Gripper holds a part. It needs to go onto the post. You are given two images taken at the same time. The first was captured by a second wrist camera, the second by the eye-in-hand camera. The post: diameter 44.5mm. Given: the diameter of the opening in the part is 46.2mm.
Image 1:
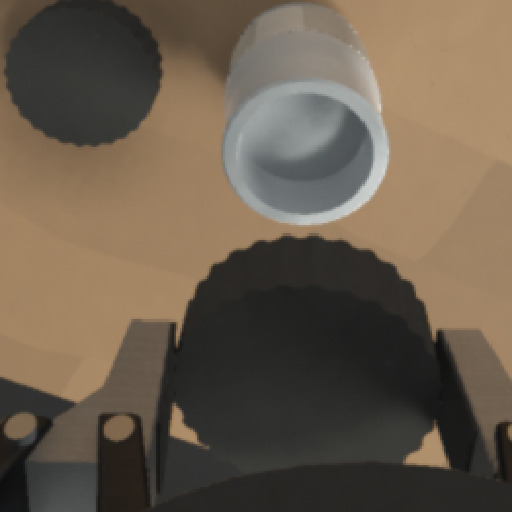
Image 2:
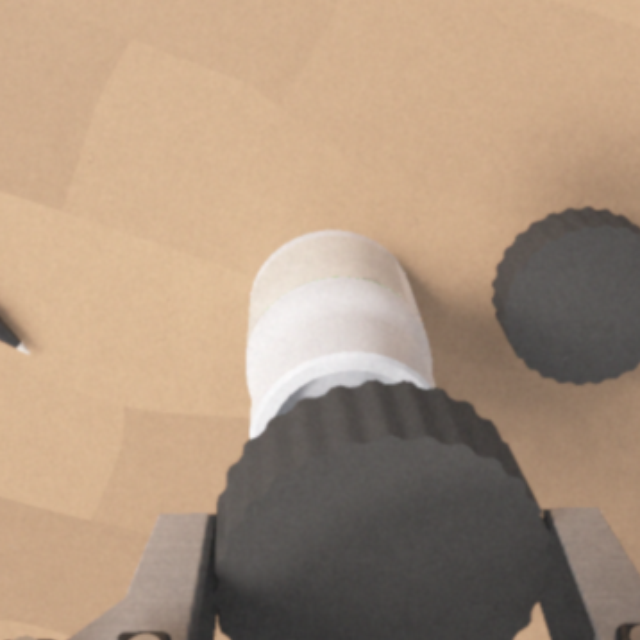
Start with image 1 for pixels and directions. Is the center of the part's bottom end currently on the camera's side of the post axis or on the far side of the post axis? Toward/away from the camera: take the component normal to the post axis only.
far side

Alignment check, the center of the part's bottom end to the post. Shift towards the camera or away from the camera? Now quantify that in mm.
towards, 18 mm

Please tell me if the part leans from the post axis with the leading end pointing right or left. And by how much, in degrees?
right, 3°

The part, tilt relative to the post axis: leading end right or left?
right
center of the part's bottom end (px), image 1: x=306, y=336
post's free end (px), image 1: x=304, y=156
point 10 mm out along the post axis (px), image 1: x=305, y=176
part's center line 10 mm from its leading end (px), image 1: x=305, y=375
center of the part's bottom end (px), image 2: x=370, y=514
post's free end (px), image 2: x=349, y=440
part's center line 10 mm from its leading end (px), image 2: x=381, y=561
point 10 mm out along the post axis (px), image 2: x=353, y=471
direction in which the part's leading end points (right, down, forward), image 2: [-0.12, -0.30, 0.95]
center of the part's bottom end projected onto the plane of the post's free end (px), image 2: x=348, y=369
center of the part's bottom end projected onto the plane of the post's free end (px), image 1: x=300, y=215
